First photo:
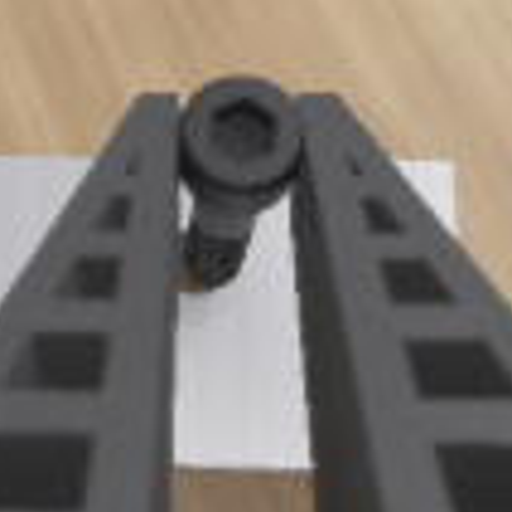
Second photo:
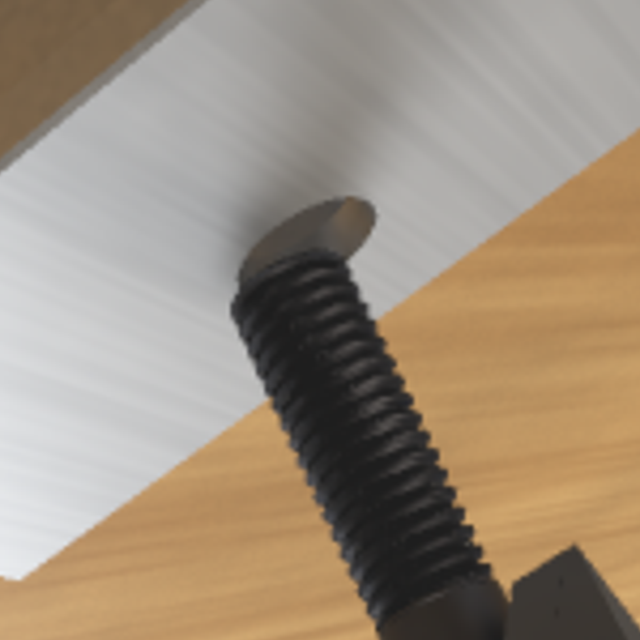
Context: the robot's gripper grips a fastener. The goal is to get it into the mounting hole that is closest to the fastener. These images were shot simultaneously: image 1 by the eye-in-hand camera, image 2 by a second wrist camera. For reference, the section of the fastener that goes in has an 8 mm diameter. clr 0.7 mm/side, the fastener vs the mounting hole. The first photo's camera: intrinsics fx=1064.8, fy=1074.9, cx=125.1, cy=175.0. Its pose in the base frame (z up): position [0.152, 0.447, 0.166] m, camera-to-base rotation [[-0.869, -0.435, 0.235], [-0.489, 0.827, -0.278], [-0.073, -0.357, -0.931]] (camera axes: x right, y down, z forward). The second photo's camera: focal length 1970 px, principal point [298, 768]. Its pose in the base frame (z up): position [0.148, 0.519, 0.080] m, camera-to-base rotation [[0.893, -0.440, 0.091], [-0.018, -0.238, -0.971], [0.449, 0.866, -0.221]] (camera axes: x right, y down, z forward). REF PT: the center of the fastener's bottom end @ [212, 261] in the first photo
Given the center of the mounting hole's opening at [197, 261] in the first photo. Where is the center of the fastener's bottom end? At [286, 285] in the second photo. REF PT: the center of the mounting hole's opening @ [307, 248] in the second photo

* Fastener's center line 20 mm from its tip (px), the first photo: [223, 213]
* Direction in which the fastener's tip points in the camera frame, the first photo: [0.01, 0.35, 0.94]
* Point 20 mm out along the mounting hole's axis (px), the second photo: [462, 527]
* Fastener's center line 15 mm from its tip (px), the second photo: [387, 501]
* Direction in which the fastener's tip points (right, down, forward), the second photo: [-0.40, -0.89, 0.21]
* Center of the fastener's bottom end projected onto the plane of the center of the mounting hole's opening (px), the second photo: [277, 268]
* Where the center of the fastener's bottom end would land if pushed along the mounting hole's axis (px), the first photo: [212, 263]

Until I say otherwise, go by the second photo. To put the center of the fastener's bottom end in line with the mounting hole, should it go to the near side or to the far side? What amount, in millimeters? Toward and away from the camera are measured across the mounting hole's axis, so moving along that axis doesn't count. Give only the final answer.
0.2 mm to the near side

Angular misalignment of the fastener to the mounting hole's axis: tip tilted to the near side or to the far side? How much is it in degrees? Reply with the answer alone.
0°

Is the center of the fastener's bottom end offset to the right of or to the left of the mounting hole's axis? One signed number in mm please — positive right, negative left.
-2.1

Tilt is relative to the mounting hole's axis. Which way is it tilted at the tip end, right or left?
right

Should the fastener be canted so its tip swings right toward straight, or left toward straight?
Left

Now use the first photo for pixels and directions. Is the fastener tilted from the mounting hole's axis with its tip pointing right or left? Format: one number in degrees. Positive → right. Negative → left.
-4

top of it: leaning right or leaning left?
right
